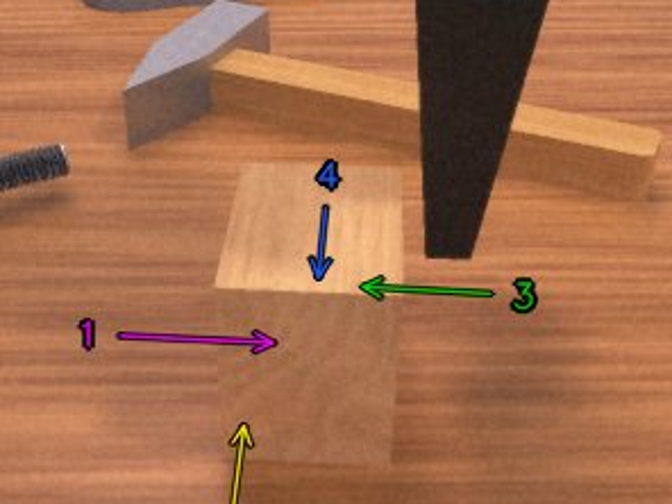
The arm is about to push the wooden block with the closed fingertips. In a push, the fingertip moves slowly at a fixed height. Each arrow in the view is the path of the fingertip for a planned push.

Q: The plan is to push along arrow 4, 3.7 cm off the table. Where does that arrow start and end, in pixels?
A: From (325, 207) to (318, 277)

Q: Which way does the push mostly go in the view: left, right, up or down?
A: down

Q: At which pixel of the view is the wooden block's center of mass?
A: (314, 310)

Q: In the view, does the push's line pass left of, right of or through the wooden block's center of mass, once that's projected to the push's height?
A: Through it

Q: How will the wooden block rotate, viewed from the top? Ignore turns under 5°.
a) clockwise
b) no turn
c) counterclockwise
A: b
